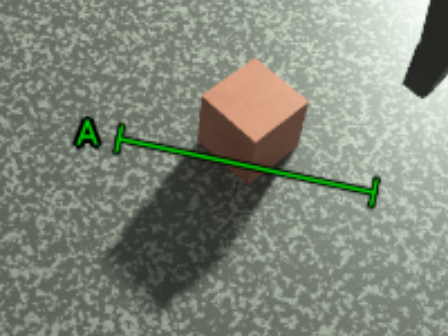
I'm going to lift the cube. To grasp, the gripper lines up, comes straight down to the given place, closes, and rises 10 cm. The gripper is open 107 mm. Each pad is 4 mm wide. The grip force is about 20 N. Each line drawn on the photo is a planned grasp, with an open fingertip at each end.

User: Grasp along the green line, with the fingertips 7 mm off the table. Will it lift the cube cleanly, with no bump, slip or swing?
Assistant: No
